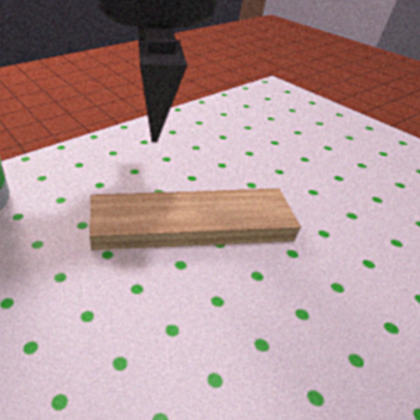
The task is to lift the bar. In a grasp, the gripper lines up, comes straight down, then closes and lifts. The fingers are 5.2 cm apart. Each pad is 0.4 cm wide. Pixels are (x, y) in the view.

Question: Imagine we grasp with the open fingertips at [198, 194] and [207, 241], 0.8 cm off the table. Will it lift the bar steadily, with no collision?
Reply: Yes
